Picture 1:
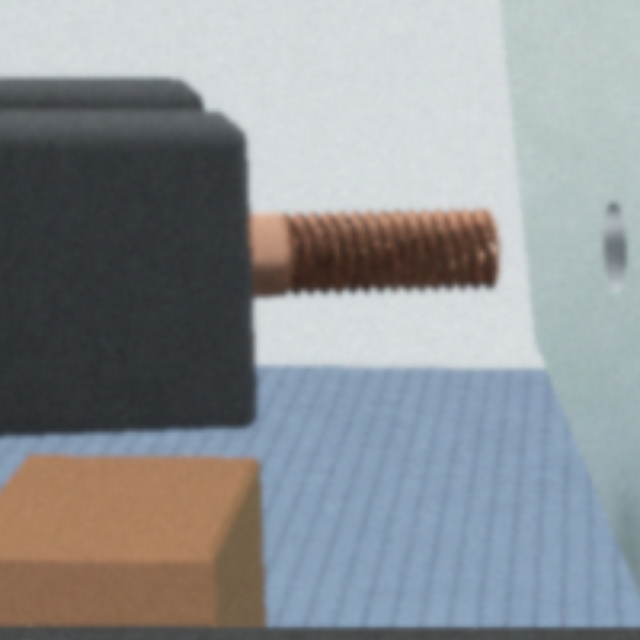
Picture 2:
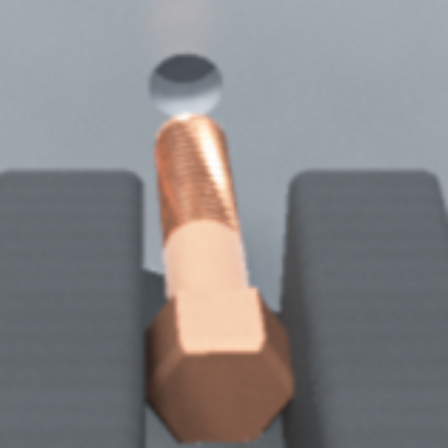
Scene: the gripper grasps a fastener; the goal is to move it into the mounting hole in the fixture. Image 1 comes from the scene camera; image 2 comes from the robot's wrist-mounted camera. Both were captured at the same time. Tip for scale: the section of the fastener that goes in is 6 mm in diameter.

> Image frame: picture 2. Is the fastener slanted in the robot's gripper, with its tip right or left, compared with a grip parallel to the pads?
left
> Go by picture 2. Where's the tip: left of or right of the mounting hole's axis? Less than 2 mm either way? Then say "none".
none
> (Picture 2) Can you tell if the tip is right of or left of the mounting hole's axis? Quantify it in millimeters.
right, 0.1 mm
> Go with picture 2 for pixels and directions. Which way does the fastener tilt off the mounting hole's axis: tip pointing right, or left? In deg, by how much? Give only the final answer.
left, 2°
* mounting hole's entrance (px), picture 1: (614, 246)
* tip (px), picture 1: (491, 249)
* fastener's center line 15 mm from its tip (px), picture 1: (274, 255)
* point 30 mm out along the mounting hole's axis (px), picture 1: (181, 255)
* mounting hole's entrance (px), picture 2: (185, 86)
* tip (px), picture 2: (190, 143)
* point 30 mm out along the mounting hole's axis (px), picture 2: (199, 307)
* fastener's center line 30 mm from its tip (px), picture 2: (220, 394)
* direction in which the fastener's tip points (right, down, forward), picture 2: [-0.04, -0.61, 0.80]
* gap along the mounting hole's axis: 8.9 mm
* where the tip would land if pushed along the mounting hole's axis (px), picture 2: (186, 85)
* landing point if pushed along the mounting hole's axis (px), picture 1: (614, 246)
